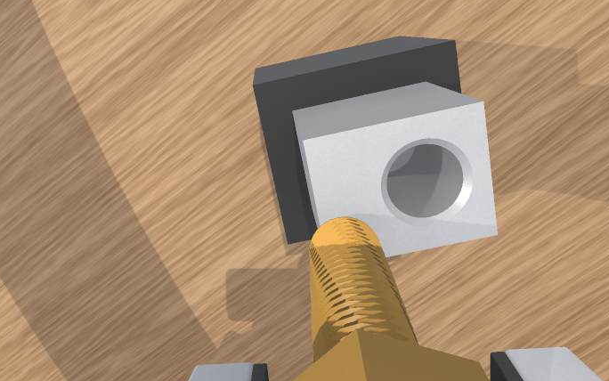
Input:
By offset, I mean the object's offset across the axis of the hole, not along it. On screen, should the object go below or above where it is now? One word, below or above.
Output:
above

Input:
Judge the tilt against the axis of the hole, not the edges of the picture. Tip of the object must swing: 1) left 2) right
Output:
1

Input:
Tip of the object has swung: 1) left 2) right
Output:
2

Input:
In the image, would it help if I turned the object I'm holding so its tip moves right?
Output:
No

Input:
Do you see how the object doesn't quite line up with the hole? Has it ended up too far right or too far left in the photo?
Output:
It's ended up too far left.

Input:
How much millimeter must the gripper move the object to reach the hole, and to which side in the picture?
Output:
22.9 mm to the right
